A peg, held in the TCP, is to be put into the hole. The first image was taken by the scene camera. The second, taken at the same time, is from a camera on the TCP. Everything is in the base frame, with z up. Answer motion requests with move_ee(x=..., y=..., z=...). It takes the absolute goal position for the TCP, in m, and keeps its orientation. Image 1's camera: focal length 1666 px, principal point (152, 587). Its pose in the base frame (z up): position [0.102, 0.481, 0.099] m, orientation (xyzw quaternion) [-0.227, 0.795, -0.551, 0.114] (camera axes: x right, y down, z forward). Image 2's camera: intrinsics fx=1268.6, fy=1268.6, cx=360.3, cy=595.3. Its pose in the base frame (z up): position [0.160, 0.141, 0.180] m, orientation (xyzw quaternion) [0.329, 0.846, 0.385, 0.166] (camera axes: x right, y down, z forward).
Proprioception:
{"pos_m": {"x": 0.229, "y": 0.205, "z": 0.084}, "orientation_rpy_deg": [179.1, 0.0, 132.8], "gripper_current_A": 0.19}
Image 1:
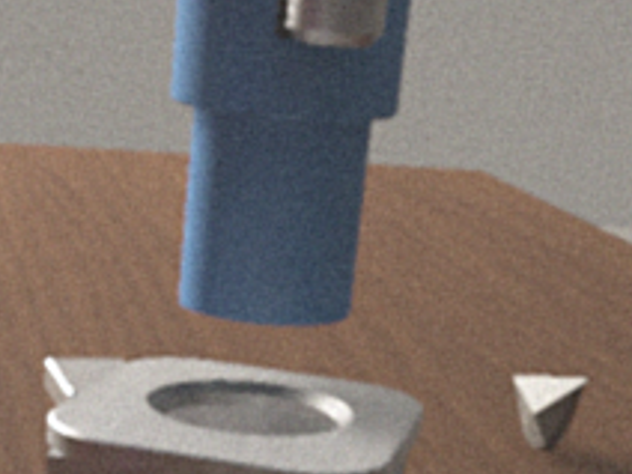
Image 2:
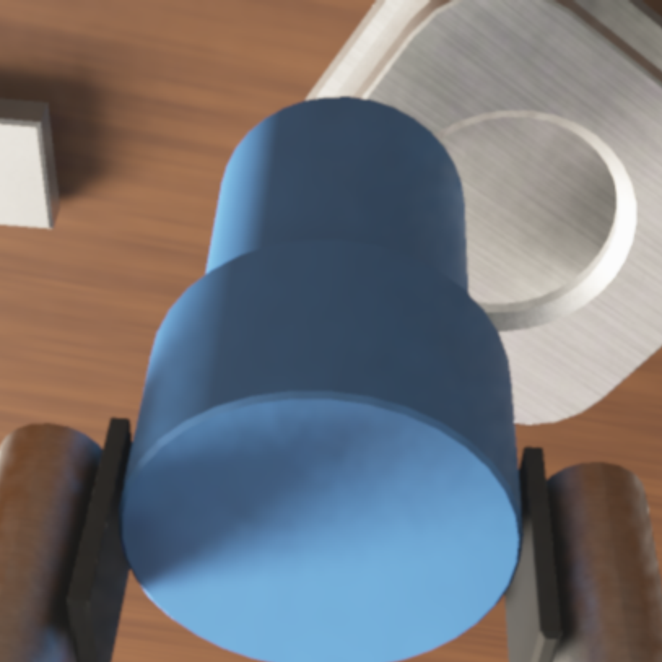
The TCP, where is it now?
{"x": 0.229, "y": 0.205, "z": 0.084}
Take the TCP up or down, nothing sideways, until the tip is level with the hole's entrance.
move_ee(x=0.229, y=0.205, z=0.072)
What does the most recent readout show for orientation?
[179.1, 0.0, 132.8]
